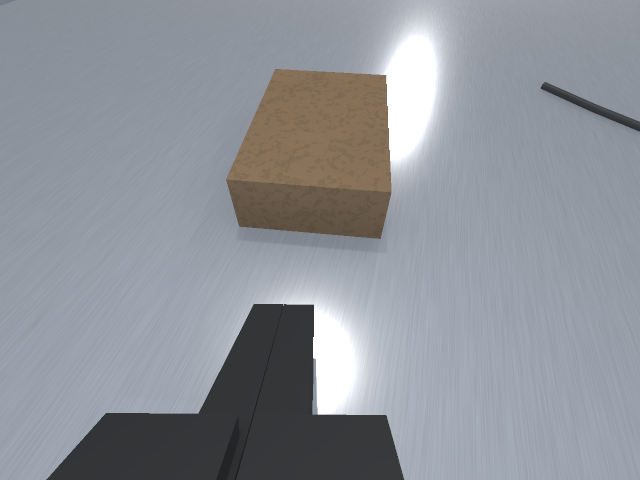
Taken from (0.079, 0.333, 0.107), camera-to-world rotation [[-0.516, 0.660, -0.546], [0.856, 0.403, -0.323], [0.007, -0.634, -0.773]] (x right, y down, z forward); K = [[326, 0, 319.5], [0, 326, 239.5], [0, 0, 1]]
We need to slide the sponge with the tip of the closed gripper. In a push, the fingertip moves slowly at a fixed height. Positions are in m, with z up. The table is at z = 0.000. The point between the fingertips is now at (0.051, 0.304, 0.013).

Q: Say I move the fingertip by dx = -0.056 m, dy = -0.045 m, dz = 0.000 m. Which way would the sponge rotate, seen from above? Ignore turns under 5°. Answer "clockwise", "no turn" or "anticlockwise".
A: clockwise

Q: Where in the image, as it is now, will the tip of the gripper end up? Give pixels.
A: (275, 180)
